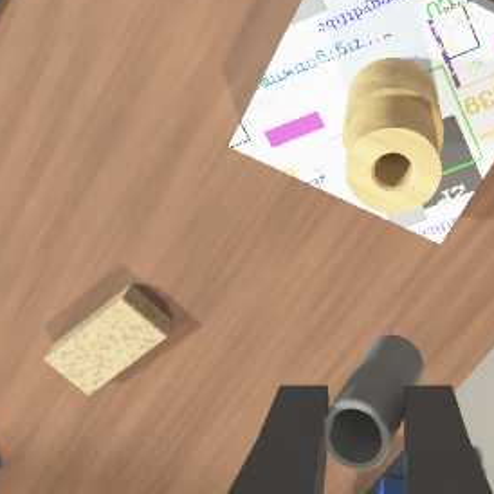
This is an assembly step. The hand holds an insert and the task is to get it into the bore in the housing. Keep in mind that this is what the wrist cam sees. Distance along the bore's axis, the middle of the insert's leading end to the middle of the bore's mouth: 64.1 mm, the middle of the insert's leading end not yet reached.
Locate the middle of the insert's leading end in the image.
(394, 364)
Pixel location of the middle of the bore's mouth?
(393, 171)
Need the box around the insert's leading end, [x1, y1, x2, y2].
[366, 334, 423, 393]
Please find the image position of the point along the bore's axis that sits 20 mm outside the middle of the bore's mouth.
(393, 216)
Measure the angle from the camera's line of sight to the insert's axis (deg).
30 degrees
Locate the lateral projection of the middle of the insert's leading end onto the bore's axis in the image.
(394, 368)
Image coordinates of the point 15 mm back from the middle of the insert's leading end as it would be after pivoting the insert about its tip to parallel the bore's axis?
(395, 446)
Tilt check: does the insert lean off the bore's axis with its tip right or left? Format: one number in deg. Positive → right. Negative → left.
15
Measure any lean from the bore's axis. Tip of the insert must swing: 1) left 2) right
1
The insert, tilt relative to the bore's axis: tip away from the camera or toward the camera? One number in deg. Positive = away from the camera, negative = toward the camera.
17
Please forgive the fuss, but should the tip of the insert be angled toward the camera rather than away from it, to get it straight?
Yes
